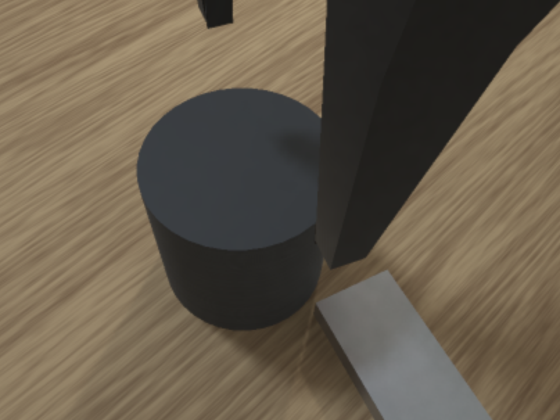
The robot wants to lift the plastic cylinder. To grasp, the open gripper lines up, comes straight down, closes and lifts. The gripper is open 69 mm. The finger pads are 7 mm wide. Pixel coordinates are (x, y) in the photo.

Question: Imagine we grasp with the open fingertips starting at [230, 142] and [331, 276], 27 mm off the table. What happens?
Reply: It's held firmly, and lifts cleanly.
